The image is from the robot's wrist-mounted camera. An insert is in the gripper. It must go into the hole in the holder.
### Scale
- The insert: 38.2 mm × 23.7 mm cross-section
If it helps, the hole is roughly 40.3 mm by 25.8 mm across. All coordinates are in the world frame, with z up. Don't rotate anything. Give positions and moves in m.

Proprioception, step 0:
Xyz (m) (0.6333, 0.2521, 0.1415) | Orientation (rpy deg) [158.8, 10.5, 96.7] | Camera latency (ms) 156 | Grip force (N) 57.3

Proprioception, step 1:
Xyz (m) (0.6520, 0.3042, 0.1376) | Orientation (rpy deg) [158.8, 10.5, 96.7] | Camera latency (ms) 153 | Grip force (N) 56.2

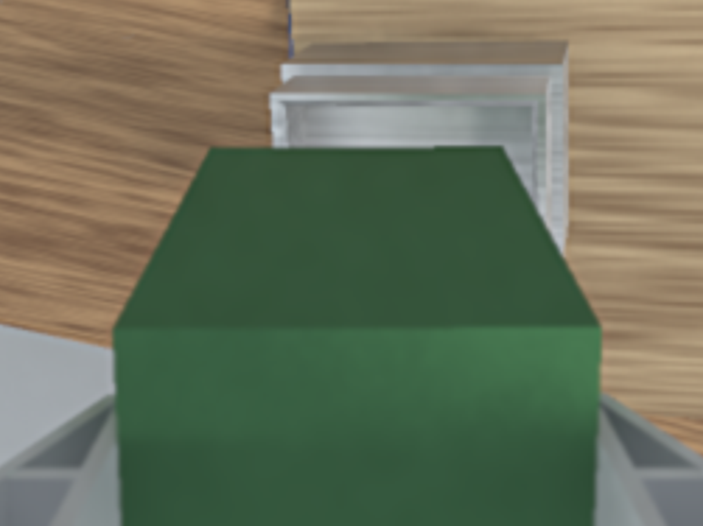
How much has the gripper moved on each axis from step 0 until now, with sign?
(0.0187, 0.0521, -0.0039)
